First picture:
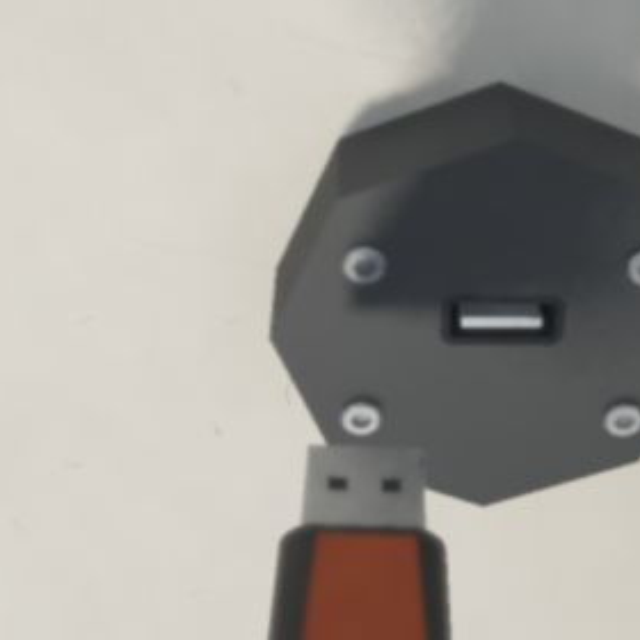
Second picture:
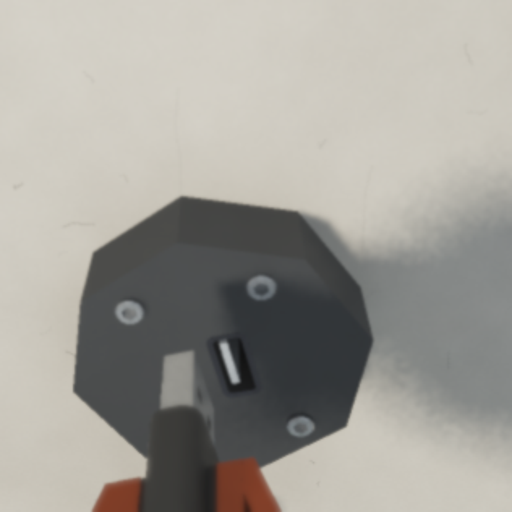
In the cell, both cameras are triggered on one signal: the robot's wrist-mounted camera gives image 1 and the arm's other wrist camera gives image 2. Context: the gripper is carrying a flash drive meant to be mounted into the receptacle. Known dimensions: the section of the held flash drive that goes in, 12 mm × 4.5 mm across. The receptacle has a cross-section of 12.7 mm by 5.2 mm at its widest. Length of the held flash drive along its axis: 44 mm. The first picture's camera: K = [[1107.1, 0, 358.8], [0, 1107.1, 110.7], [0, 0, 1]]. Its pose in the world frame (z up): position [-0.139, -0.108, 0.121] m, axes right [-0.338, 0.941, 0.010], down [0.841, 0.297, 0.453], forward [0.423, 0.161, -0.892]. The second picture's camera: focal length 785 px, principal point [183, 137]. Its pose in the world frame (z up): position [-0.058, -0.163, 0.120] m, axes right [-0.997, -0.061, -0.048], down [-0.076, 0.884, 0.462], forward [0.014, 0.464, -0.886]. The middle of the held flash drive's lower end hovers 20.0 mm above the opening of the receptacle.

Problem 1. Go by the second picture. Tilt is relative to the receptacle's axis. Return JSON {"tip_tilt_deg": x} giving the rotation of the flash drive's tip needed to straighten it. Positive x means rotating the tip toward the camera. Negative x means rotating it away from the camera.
{"tip_tilt_deg": 2}
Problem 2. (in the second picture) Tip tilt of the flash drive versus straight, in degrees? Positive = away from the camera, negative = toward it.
+2°
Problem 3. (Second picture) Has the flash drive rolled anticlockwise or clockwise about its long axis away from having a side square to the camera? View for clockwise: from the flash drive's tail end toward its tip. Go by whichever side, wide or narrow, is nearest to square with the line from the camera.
Anticlockwise
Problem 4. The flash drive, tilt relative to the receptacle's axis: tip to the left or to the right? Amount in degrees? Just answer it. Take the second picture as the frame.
Left, 1 deg
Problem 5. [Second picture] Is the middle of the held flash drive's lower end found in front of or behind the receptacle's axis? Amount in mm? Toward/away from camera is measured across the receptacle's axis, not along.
In front, 15.4 mm
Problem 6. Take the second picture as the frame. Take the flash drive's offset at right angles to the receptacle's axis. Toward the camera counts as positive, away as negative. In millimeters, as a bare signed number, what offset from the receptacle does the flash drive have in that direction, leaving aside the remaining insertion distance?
15.4
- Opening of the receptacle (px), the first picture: [502, 320]
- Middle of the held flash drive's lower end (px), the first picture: [365, 461]
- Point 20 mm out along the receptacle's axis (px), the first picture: [527, 440]
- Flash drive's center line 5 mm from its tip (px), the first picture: [364, 496]
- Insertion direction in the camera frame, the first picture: [-0.01, -0.45, 0.89]
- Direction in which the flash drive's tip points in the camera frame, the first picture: [0.03, -0.42, 0.91]
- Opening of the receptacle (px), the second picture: [234, 365]
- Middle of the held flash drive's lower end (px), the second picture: [189, 383]
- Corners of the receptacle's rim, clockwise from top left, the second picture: [211, 341], [240, 336], [256, 389], [229, 393]
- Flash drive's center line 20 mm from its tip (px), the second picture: [186, 497]
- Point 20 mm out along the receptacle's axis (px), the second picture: [235, 458]
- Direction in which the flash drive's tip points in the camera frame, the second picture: [0.03, -0.42, 0.91]
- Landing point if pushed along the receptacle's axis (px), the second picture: [194, 296]
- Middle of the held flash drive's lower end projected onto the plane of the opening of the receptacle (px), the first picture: [362, 339]
